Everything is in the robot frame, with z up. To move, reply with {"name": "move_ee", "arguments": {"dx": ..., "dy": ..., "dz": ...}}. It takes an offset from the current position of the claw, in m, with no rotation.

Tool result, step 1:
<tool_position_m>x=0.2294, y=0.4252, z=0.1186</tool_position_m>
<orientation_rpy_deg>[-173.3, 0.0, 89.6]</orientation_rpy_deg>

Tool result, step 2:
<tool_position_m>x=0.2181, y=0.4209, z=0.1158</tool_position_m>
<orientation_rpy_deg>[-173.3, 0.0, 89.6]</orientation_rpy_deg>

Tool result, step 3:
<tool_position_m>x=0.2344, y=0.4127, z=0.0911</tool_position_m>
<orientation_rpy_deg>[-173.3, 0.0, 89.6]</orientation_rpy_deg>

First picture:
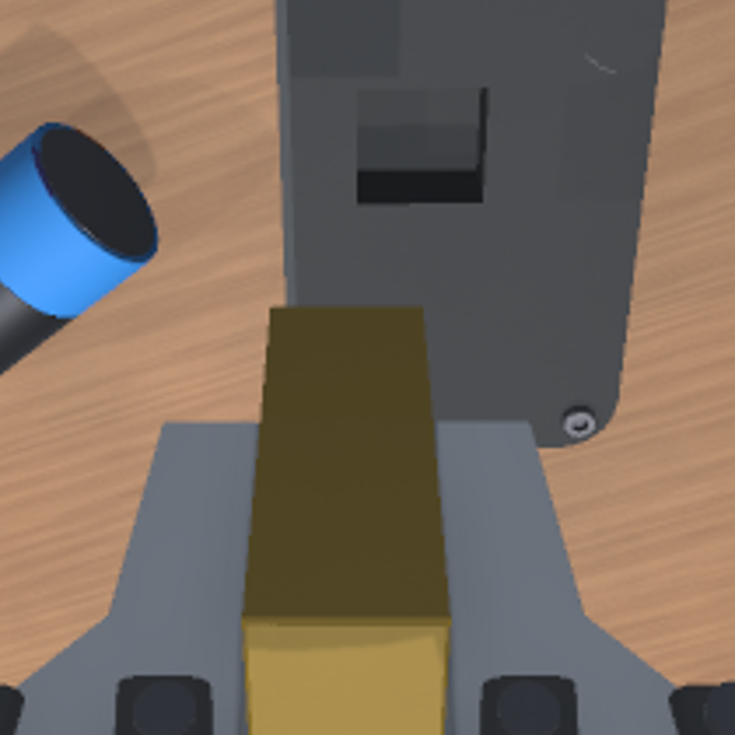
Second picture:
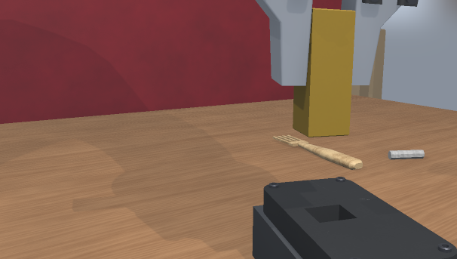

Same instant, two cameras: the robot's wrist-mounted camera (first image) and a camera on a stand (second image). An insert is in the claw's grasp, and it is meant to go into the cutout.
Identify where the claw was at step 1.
x=0.2294, y=0.4252, z=0.1186
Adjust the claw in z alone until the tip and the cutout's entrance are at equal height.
{"name": "move_ee", "arguments": {"dx": 0.0000, "dy": 0.0000, "dz": -0.0357}}
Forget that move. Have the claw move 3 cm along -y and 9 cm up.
{"name": "move_ee", "arguments": {"dx": 0.0000, "dy": -0.0300, "dz": 0.0900}}
